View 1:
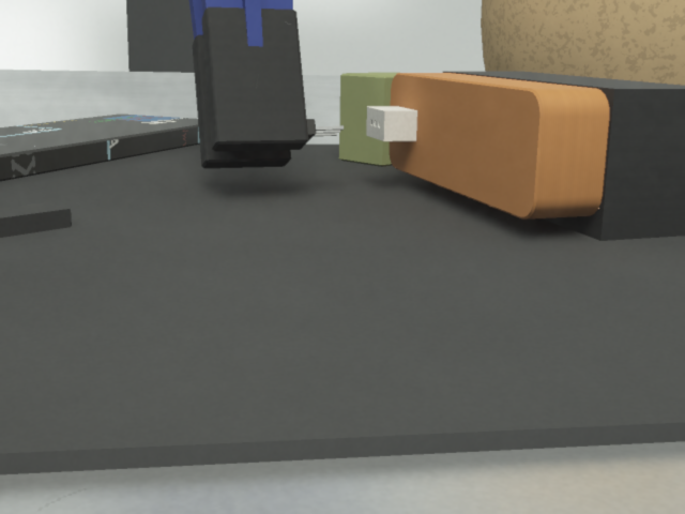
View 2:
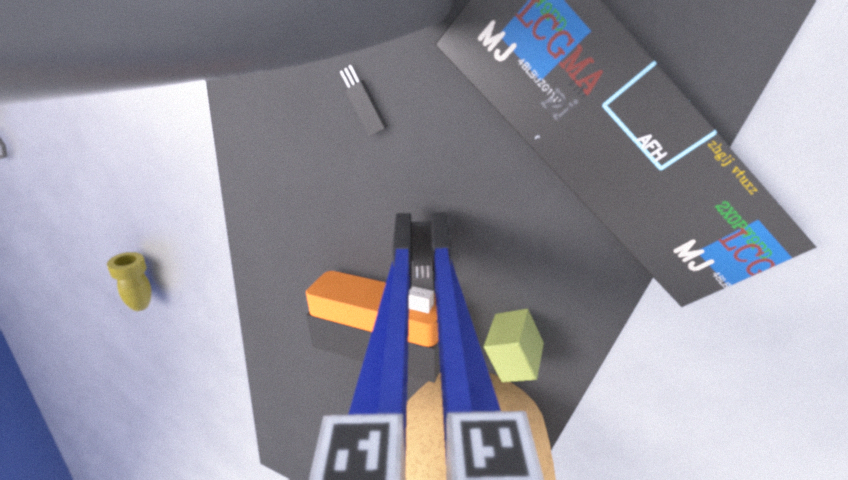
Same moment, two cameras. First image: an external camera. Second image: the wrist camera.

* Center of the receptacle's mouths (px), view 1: x=375, y=123
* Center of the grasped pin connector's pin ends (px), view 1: x=339, y=130
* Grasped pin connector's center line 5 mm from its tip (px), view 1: x=319, y=131
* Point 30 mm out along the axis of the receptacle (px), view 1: x=250, y=125
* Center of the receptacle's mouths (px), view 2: x=419, y=292
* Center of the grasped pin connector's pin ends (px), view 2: x=422, y=277
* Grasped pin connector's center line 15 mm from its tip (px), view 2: x=421, y=249
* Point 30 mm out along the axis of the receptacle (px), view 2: x=417, y=238
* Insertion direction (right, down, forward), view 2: [0.02, 0.87, 0.50]
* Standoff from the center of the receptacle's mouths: 8.4 mm
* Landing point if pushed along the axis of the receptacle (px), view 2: x=422, y=291
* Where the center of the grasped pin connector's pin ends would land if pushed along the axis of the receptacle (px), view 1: x=373, y=130

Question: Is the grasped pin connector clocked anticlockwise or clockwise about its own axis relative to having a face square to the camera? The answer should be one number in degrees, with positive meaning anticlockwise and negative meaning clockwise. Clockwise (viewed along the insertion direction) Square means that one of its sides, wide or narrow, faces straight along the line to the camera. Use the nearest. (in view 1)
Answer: 16

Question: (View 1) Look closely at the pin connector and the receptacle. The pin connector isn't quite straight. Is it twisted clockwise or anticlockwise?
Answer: anticlockwise

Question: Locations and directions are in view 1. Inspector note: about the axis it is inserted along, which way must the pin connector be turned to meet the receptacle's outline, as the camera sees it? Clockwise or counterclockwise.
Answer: clockwise

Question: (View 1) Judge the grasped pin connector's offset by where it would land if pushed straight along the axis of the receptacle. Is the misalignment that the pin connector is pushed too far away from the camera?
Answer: Yes

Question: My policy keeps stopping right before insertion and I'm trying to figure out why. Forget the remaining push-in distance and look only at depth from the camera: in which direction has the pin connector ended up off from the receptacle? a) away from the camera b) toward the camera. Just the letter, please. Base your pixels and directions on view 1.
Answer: a

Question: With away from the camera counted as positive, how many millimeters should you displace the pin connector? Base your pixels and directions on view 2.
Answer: -1.1 mm
